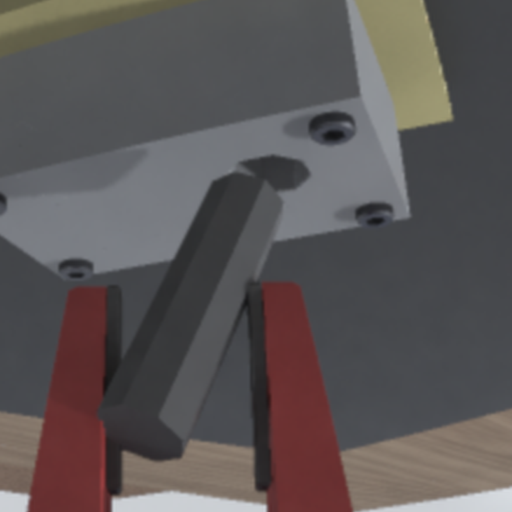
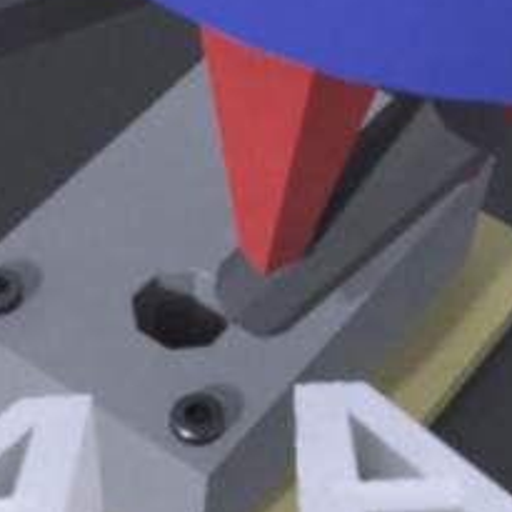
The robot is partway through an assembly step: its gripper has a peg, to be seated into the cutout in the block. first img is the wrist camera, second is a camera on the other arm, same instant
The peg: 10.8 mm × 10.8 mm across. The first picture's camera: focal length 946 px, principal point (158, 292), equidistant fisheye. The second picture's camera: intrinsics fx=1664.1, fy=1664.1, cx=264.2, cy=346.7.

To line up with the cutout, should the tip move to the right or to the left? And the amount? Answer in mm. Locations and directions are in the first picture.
Right, 3.5 mm
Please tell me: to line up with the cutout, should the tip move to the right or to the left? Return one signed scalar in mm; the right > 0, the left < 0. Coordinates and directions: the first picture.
3.5
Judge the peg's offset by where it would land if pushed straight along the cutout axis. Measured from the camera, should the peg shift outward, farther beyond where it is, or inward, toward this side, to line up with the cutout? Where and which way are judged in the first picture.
Outward
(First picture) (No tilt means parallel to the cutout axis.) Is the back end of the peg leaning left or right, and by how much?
Left, 20°
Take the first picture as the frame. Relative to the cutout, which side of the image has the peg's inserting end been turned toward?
Right
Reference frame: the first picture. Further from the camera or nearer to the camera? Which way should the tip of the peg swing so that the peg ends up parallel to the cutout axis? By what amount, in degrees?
Nearer, 21°
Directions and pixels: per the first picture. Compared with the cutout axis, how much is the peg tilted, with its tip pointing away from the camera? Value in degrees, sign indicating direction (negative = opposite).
21
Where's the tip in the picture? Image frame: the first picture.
(246, 202)
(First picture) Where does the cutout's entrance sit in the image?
(268, 176)
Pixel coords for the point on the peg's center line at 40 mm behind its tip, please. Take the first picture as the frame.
(143, 425)
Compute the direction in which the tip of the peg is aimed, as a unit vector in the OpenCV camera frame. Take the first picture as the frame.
[0.36, -0.72, 0.59]
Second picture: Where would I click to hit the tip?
(253, 297)
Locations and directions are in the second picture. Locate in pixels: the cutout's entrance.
(183, 308)
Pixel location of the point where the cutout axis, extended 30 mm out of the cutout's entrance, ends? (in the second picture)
(193, 142)
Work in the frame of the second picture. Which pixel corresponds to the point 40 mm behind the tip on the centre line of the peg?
(459, 111)
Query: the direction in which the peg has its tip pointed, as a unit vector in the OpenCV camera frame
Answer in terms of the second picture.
[-0.55, 0.47, 0.70]
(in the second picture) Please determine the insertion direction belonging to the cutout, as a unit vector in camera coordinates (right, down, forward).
[-0.08, 0.60, 0.79]
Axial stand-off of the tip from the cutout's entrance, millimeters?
8.6 mm
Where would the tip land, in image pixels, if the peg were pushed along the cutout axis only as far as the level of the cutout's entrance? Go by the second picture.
(248, 340)
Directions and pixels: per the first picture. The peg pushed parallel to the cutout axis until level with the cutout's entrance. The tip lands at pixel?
(243, 150)
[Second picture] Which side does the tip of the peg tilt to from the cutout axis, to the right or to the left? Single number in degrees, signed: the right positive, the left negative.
-29
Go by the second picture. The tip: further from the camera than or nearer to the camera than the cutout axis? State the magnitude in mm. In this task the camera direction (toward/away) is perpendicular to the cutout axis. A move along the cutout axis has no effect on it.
Nearer, 4.3 mm
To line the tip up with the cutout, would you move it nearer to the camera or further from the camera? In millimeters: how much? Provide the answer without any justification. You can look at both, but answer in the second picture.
Further, 4.3 mm
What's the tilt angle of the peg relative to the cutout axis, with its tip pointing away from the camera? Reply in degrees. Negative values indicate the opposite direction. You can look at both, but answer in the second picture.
2
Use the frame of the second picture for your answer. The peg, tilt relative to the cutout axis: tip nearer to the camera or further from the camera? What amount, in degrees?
Further, 2°
